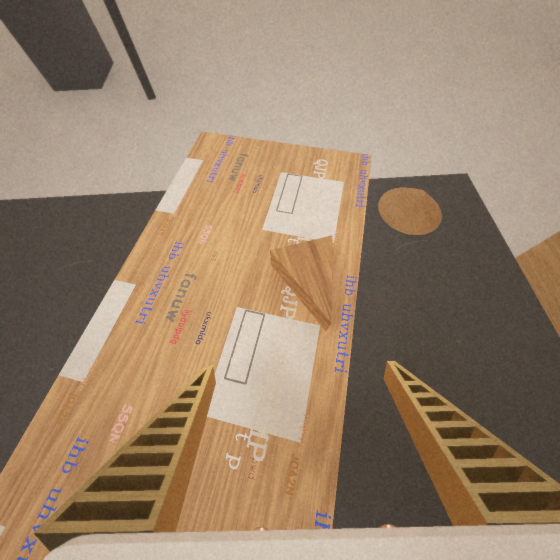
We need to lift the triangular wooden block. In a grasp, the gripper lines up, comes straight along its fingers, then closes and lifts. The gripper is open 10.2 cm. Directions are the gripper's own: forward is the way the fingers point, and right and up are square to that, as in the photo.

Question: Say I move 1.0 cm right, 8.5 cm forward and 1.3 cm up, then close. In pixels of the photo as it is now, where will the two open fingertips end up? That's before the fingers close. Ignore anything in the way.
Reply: (245, 290) and (360, 287)

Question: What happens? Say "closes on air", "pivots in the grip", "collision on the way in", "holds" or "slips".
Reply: holds

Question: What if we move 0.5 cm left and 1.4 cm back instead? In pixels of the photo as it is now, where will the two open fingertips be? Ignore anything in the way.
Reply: (199, 393) and (385, 388)

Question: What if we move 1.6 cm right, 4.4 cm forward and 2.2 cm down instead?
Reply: (251, 352) and (379, 349)

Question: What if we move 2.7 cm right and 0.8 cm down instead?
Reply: (260, 382) and (427, 378)

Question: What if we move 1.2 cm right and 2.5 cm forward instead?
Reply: (240, 346) and (387, 342)
